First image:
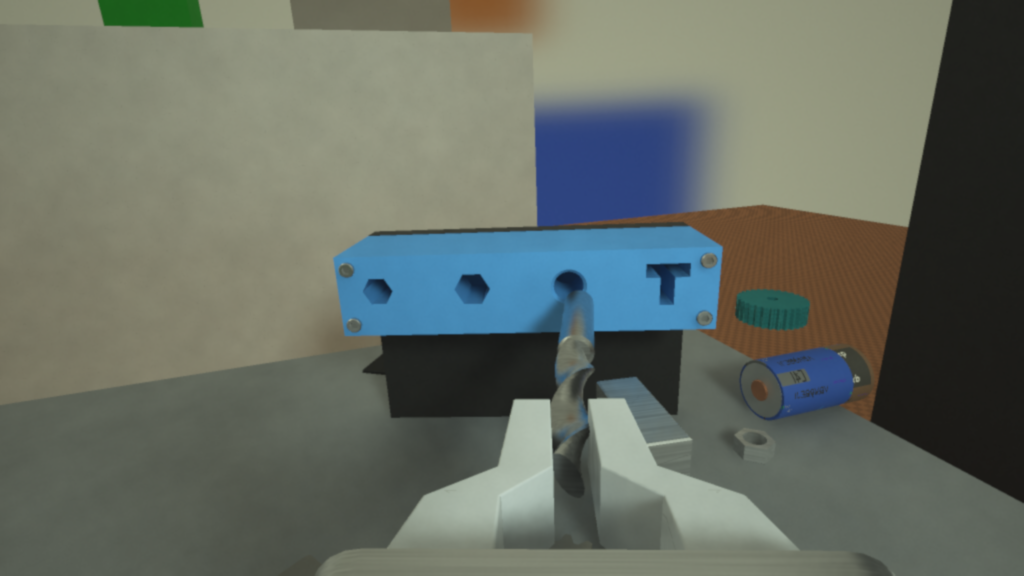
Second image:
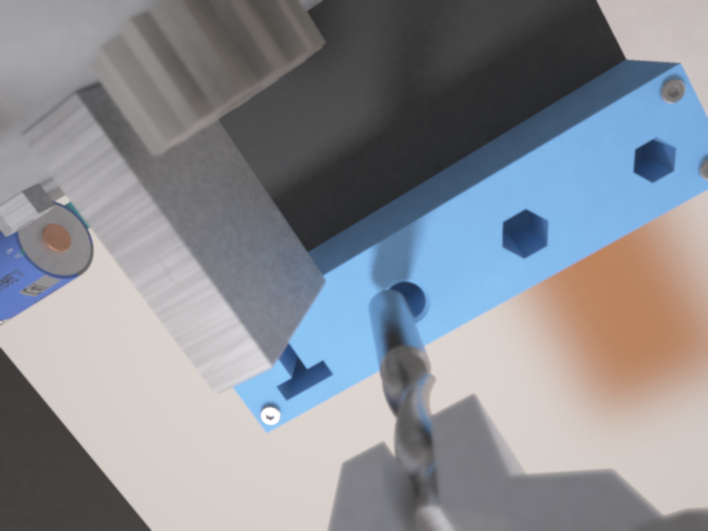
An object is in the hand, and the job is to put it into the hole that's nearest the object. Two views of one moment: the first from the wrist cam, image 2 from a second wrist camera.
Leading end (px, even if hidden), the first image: (579, 303)
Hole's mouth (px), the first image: (568, 286)
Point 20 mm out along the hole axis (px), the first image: (571, 302)
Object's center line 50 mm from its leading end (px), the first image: (575, 354)
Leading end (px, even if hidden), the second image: (388, 307)
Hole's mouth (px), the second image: (405, 302)
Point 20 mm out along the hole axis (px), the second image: (406, 326)
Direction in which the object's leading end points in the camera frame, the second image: [-0.04, -0.24, 0.97]
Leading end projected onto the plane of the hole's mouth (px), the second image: (388, 297)
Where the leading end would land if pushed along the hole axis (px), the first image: (577, 296)

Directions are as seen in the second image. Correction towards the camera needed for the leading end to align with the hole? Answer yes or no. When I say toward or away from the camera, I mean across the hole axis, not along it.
No

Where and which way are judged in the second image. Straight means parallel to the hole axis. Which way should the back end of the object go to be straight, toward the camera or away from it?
Away from the camera, by 3°.

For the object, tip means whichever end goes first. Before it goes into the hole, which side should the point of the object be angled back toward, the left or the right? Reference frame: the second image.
It should be angled back toward the right.

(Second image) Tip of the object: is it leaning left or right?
Left.

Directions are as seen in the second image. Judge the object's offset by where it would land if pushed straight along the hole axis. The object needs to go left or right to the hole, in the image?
Right

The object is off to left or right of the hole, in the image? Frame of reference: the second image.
Left

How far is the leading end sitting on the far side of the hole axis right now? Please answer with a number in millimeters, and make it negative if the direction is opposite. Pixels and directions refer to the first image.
4.9

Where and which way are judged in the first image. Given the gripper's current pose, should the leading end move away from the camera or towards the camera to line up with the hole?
Towards

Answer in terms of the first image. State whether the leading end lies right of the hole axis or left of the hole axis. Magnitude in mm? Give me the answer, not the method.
Right, 2.7 mm
